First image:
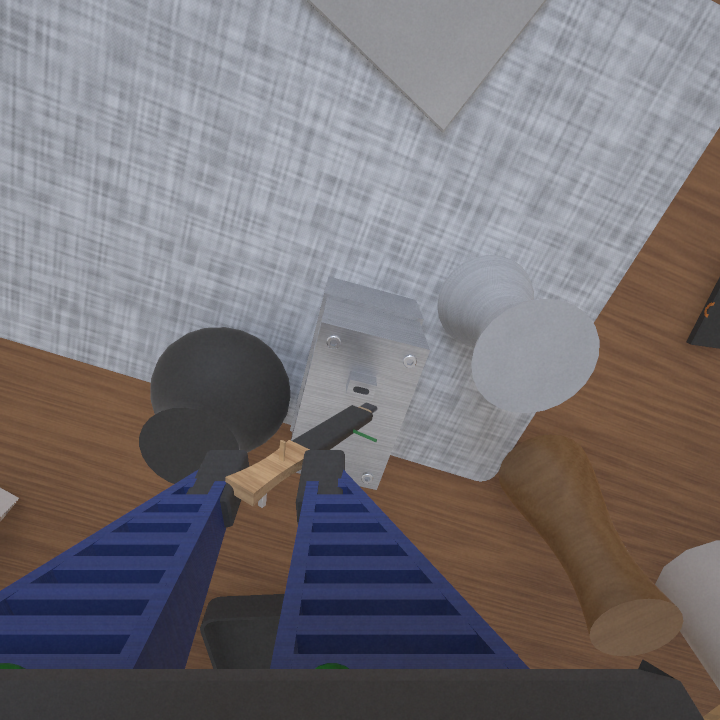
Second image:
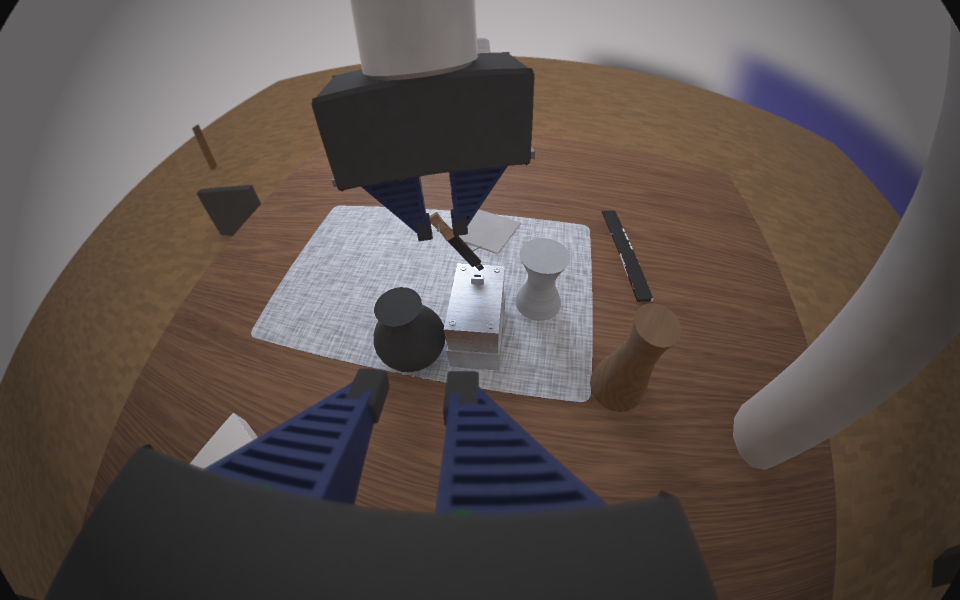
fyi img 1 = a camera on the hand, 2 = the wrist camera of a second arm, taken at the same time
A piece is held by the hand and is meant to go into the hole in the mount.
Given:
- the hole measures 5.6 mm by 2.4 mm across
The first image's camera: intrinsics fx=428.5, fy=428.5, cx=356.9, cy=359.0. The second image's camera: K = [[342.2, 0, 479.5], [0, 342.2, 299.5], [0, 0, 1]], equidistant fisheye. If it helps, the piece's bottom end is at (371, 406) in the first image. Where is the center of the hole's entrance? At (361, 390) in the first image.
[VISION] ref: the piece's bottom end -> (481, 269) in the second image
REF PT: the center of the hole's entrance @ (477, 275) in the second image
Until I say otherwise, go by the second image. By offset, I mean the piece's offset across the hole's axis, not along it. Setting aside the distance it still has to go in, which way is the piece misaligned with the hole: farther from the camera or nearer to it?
Nearer

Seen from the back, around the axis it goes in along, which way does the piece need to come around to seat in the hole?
Clockwise

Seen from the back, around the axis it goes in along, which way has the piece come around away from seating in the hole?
Counterclockwise

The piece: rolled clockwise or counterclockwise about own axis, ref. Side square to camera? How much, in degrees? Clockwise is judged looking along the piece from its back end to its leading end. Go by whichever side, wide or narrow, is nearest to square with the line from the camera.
Hard to tell from this view: somewhere between 50.0° clockwise and 1.0° clockwise. I'd look again from closer, or from another side.

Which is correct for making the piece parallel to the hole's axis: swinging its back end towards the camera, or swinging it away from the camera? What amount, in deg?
Towards, 5.6°

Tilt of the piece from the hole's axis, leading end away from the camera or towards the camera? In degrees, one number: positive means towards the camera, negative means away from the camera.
5.6
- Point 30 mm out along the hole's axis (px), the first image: (362, 444)
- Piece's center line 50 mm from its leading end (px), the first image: (261, 477)
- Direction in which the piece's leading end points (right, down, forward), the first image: [0.52, -0.23, 0.82]
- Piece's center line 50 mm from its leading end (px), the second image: (438, 222)
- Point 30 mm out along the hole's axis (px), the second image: (475, 246)
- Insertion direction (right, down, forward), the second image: [0.04, 0.62, 0.78]
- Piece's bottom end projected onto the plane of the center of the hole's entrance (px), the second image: (481, 276)
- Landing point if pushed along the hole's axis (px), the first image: (370, 394)

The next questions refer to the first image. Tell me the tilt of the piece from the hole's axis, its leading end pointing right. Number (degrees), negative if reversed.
31.1

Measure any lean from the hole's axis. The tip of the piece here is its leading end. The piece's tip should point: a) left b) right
a
